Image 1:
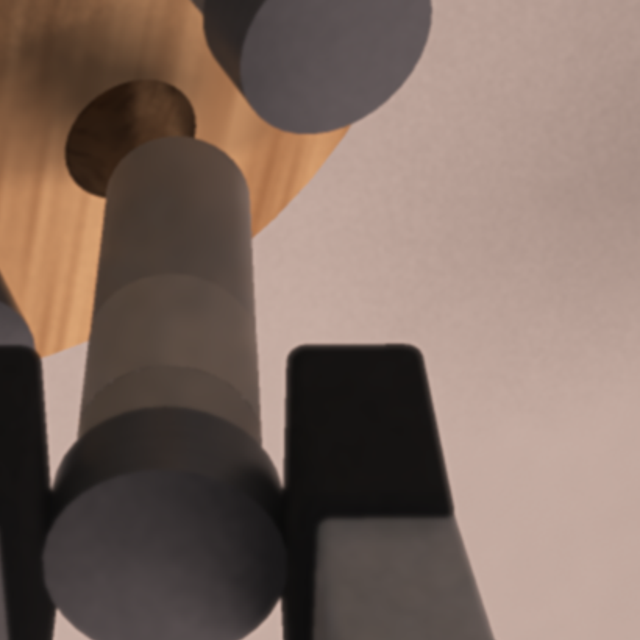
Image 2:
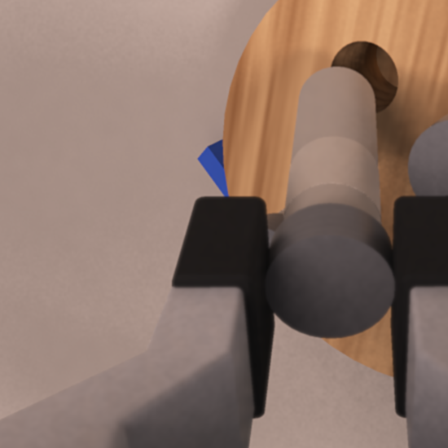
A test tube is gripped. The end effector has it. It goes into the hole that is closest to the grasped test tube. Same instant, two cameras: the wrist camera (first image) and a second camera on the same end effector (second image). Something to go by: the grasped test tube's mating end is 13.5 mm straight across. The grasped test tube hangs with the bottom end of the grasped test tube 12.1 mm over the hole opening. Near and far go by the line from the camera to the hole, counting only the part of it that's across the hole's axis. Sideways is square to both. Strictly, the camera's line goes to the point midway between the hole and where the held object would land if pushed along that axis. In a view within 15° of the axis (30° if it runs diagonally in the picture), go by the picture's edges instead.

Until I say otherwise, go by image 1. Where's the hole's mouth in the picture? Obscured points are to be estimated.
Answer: (131, 140)
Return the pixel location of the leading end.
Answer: (178, 198)
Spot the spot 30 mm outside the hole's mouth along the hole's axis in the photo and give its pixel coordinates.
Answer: (255, 330)
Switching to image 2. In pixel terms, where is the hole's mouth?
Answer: (363, 78)
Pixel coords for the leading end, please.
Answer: (337, 100)
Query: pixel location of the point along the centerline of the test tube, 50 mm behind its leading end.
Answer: (330, 266)
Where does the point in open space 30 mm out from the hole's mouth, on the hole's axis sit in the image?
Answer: (291, 114)
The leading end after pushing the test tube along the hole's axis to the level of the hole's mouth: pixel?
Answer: (363, 86)
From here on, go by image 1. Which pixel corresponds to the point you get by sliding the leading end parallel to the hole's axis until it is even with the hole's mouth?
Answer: (131, 127)
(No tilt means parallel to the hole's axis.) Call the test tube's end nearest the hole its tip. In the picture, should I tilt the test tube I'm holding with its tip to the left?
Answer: Yes
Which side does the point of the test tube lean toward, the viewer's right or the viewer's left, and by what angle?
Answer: The viewer's right, 15°
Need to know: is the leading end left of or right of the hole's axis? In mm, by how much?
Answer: Right, 0.8 mm
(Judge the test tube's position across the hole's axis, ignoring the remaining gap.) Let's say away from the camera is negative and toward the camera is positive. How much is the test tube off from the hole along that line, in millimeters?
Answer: +1.4 mm
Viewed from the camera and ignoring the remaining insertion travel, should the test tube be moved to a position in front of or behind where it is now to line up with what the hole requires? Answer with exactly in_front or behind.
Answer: behind
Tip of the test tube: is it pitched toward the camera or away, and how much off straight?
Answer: Away, 21°
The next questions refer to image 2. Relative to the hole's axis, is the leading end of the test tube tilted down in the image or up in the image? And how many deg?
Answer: Up, 22°
